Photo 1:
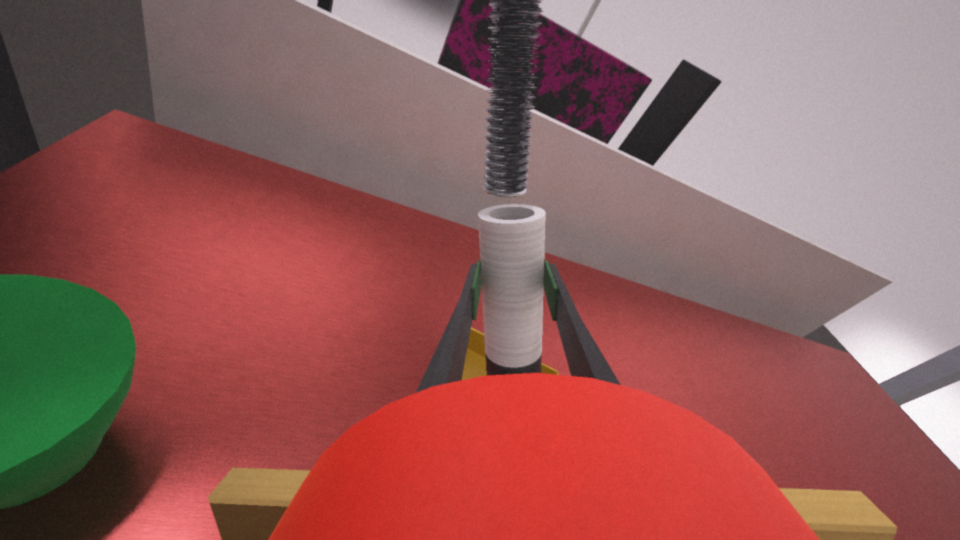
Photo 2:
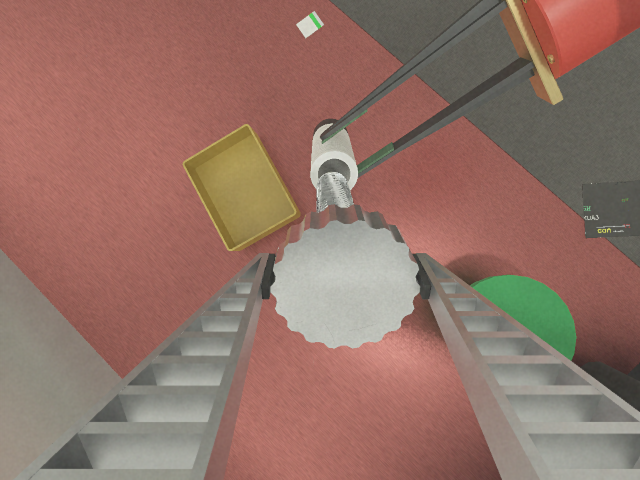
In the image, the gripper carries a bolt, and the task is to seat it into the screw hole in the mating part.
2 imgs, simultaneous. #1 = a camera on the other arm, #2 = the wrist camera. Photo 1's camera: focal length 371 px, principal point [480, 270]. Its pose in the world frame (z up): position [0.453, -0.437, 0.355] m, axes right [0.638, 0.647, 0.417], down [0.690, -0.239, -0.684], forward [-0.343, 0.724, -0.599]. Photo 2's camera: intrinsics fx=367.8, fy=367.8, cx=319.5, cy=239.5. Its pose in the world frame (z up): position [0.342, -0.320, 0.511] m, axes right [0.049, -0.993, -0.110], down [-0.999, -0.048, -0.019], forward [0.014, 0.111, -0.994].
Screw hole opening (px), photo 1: [511, 213]
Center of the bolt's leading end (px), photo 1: [504, 191]
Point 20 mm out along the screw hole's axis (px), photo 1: [510, 167]
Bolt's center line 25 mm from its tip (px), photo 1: [508, 132]
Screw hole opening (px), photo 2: [334, 174]
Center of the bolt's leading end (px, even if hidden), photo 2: [332, 186]
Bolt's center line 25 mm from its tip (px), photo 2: [333, 199]
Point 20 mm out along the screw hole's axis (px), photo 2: [335, 186]
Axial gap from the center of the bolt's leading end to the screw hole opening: 9.2 mm
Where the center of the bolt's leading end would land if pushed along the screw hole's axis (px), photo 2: [332, 181]
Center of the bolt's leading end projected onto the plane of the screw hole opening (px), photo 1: [505, 210]
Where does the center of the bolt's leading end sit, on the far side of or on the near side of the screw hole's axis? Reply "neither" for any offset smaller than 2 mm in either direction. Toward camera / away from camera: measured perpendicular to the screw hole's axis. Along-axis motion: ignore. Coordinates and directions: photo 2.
Far side
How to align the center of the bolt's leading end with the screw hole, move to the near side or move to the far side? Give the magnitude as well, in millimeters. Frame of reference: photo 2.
4.4 mm to the near side
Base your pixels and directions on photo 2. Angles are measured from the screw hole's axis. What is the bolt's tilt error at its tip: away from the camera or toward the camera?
The tip is off by 6° away from the camera.
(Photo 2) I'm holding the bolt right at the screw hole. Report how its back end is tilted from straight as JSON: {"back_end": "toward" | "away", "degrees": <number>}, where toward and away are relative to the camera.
{"back_end": "toward", "degrees": 6}
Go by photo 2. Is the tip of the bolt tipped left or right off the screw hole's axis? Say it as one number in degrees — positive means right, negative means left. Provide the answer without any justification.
-1
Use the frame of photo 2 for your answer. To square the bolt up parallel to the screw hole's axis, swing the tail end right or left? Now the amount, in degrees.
1 deg left
